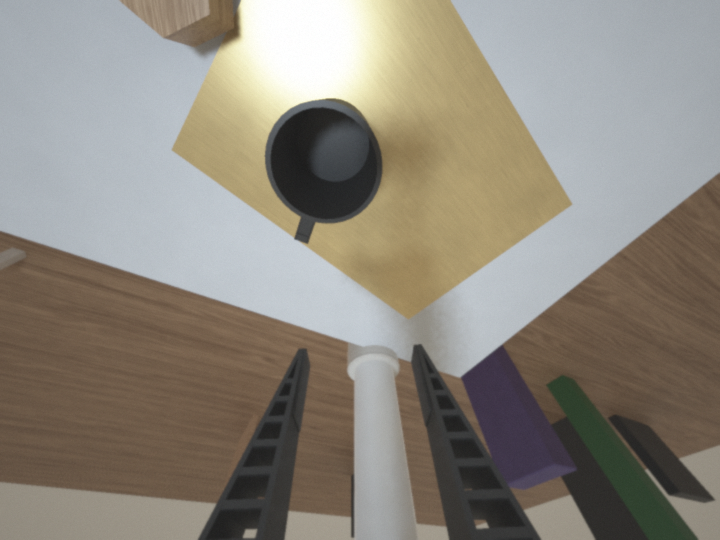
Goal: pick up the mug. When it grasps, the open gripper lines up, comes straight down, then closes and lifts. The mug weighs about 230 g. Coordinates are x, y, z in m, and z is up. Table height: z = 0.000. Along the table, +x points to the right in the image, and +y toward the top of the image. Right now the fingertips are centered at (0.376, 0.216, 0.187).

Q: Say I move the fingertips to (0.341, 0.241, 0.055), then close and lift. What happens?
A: It's held firmly, and lifts cleanly.

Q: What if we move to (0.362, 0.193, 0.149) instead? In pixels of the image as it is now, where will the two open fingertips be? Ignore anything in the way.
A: (301, 332) and (380, 330)

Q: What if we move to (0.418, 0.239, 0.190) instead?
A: (388, 331) and (503, 327)
